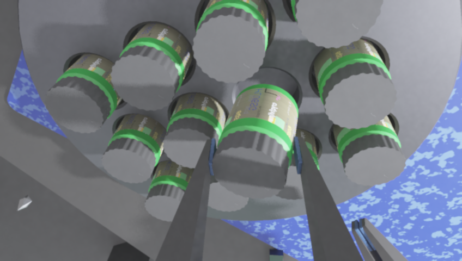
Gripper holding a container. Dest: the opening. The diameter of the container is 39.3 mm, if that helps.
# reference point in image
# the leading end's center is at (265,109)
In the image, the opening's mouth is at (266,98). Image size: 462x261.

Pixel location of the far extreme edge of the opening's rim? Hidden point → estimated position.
(266,122)
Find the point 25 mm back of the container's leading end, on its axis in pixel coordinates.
(258,136)
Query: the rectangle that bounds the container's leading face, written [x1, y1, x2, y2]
[238, 85, 294, 131]
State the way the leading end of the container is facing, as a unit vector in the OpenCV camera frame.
[0.25, -0.65, 0.72]
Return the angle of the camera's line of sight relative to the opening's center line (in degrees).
34 deg
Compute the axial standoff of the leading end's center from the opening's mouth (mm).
24.8 mm
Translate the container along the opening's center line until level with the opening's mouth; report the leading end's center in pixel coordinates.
(266,87)
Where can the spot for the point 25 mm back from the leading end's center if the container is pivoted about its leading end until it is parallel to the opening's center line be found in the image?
(265,136)
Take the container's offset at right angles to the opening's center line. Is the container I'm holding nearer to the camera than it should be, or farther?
It's nearer than it should be.
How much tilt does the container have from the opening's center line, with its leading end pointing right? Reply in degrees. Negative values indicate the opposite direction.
+8
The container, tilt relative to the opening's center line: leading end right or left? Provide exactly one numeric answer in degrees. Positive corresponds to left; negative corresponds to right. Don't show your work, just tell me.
-8
